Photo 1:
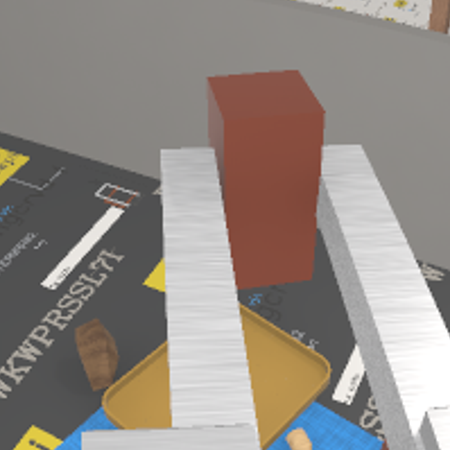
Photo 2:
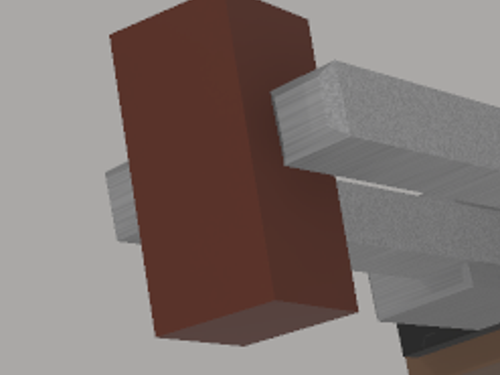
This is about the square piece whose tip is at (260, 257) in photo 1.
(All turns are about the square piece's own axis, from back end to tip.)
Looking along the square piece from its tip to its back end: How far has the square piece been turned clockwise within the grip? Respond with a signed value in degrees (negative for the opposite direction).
5
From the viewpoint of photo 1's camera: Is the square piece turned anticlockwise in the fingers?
yes
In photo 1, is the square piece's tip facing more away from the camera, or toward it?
away
